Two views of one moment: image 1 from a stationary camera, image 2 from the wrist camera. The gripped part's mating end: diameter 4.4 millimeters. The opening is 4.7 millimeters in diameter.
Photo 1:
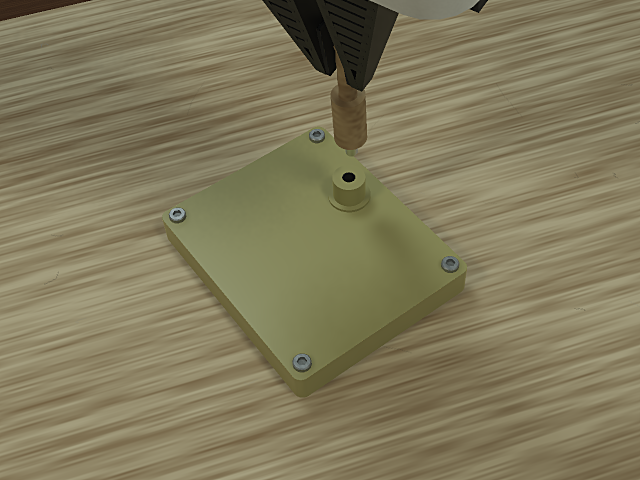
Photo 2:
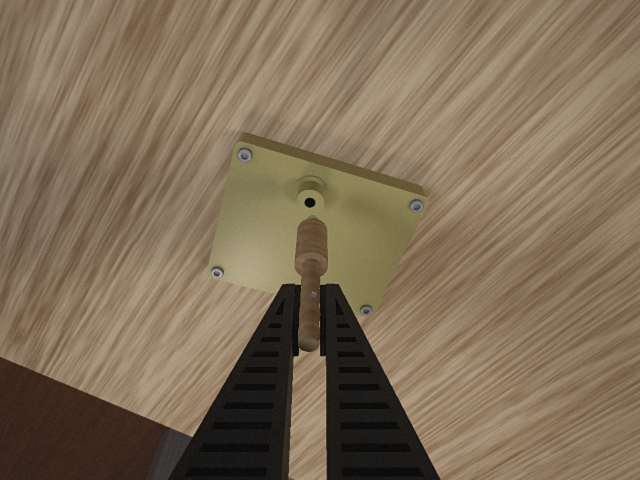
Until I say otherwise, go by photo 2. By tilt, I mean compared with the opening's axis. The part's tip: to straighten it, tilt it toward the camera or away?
Away, by 3°.
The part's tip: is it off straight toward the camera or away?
Toward, by 3°.
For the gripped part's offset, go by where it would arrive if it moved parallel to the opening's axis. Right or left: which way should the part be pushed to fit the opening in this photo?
It should be pushed to the left.
